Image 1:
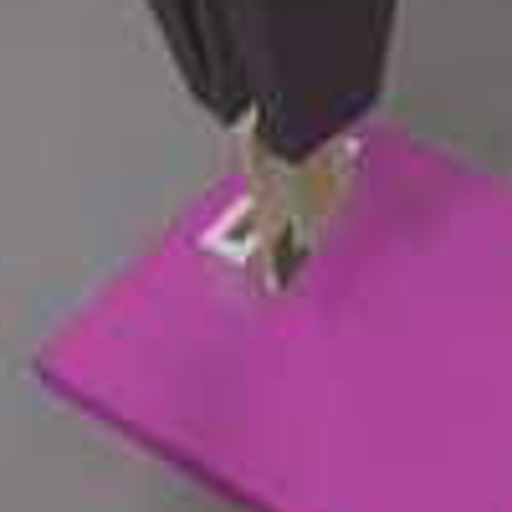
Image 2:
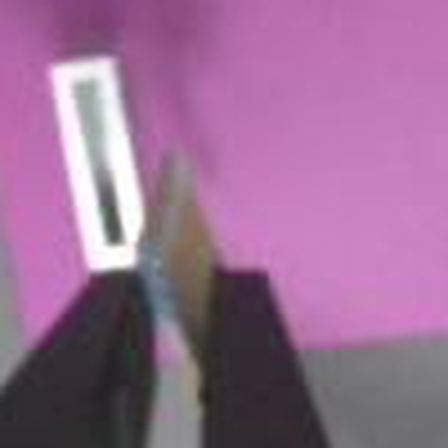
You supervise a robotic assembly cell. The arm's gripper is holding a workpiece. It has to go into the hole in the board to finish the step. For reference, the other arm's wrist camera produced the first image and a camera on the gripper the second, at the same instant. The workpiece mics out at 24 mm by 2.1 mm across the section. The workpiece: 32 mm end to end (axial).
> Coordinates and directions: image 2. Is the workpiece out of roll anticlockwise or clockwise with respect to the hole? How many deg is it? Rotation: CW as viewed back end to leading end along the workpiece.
11° anticlockwise

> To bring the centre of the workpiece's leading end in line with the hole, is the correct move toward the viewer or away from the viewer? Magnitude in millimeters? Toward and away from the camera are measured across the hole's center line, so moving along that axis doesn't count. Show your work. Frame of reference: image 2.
Image 2: leading end at (202, 226), hole at (100, 167)
Image 1: leading end at (311, 237), hole at (282, 188)
Let g be the gap along the axis, d the offset away from image 2's camera, and s the offset to the right in image 2
s ≈ 15.3 mm
In image 2 it looks 3.6 mm out along the axis: 0.4 g + 0.91 d - 0.1 s = 3.6
In image 1 it looks -7.8 mm out along the axis: 0.69 g - 0.3 d - 0.66 s = -7.8
Solving: g = 4.9 mm, d = 3.5 mm
So: 3.5 mm toward

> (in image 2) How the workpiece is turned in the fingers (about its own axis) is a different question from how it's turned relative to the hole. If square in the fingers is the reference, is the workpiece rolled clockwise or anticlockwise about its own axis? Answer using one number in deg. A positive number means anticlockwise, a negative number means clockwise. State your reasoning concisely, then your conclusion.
Across its leading end, its midline runs from (194, 228) to (209, 224)
Square in the fingers, that would run from (194, 226) to (209, 226)
So it's rolled about 18° anticlockwise
So: 18

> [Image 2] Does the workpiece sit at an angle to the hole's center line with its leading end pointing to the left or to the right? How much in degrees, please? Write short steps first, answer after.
Leading end at (202, 226)
30 mm back along its center line: (177, 332)
If it were straight, that would be at (189, 337)
The difference has a component of 12.4 px to the left
At about 8.64 px/mm, that's 12.4 / 8.64 = 1.4 mm
Its back end leans asin(1.4 / 30) = 3° that way, so its leading end points to the right
So: 3° right

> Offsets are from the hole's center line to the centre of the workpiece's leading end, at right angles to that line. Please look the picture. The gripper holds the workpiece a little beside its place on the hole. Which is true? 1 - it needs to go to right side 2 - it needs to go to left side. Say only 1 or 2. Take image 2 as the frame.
2

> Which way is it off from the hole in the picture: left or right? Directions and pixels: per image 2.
Right
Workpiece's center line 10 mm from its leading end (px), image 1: (304, 189)
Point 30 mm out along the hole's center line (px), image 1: (258, 46)
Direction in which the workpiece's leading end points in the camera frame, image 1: [0.06, 0.68, 0.73]
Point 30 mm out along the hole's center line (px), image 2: (70, 266)
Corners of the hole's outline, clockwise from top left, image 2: (74, 84), (94, 82), (126, 246), (106, 248)
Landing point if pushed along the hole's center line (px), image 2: (203, 211)
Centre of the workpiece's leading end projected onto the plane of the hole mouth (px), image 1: (314, 257)
